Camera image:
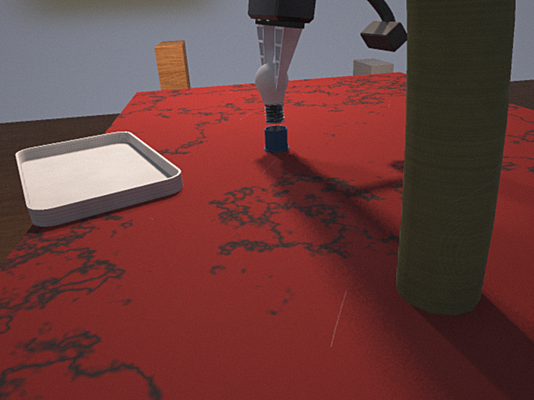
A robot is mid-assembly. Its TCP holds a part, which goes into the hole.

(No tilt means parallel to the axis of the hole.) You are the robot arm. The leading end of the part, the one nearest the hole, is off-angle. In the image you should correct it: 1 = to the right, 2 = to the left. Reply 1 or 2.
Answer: 2

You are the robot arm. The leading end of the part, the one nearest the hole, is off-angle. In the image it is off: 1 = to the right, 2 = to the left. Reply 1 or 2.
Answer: 1
